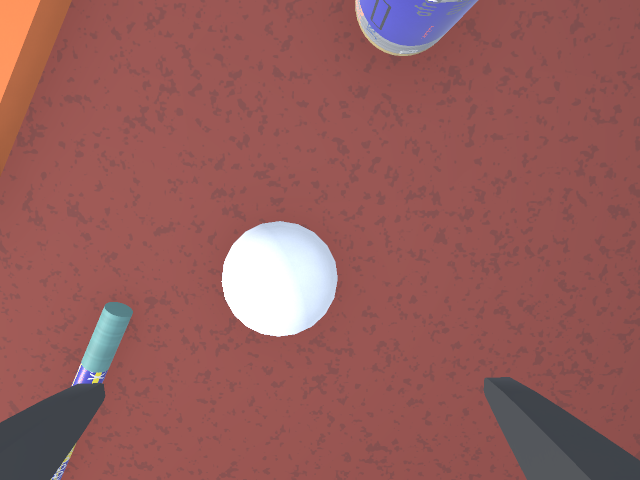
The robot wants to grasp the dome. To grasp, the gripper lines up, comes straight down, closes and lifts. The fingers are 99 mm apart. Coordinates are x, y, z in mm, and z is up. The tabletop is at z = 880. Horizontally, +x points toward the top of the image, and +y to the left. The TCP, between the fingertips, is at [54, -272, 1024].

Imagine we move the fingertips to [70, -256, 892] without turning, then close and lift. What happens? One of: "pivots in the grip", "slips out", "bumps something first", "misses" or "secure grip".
slips out

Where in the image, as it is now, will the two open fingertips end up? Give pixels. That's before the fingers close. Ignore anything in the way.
[194, 235] and [369, 231]
